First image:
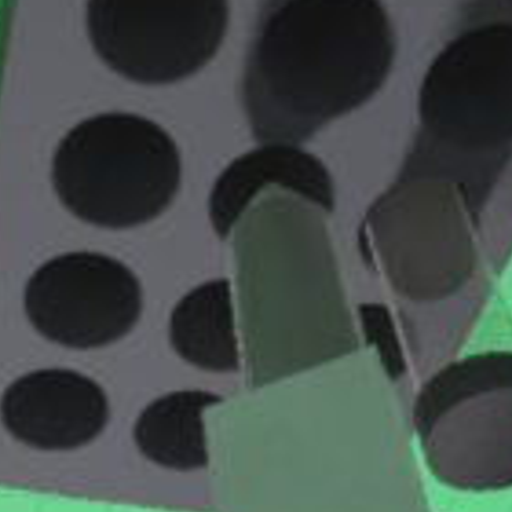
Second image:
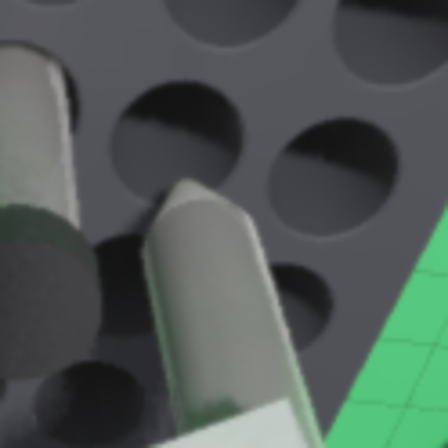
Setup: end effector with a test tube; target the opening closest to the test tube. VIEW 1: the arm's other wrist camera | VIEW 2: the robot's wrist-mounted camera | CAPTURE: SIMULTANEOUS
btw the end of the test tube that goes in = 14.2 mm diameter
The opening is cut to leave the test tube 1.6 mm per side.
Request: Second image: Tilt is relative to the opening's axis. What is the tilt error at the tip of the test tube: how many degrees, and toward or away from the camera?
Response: 3.0° toward the camera
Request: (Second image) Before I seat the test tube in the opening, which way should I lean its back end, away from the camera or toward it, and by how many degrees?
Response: Toward the camera, by 3.0 degrees.
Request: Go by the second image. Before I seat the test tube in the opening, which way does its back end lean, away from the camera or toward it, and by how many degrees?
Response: Away from the camera, by 3.0 degrees.
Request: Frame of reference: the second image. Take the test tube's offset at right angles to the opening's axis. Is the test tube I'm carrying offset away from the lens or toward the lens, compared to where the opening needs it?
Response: It's offset away from the lens.
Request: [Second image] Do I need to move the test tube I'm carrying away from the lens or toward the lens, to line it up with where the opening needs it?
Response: I need to move it toward the lens.
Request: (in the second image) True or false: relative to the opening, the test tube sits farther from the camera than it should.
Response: True
